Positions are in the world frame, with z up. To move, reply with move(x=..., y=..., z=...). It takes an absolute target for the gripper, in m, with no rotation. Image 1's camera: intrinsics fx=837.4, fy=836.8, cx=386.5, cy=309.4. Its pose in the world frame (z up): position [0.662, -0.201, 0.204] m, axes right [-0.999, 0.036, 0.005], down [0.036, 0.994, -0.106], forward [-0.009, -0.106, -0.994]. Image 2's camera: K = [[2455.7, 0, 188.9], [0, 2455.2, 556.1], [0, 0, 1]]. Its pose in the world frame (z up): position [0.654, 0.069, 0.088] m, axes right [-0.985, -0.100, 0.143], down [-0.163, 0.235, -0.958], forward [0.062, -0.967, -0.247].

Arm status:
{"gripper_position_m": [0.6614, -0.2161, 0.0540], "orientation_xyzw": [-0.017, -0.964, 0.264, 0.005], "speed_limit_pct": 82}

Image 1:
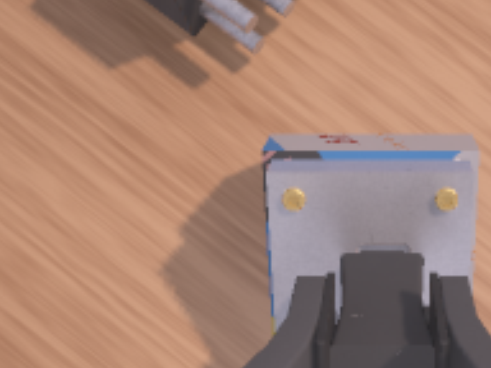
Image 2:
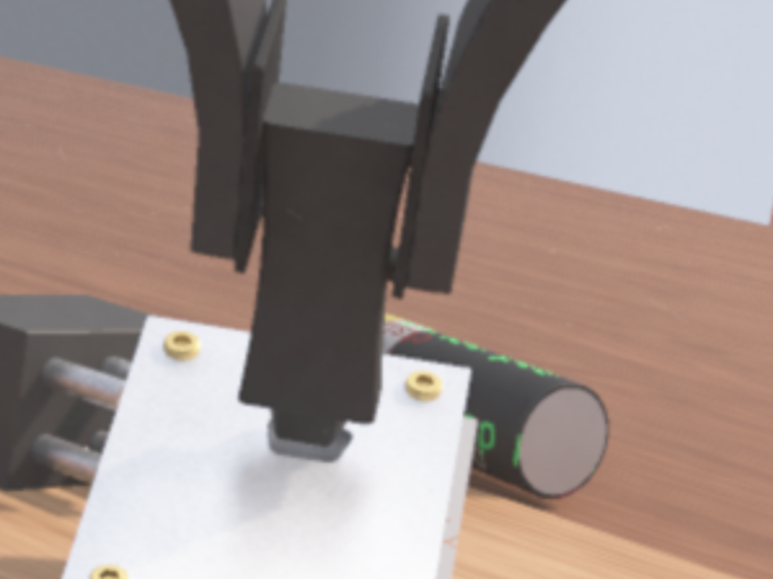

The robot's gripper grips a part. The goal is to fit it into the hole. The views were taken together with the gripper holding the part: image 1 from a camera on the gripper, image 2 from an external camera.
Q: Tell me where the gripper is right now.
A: [0.6614, -0.2161, 0.0540]
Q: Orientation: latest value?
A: [-0.017, -0.964, 0.264, 0.005]
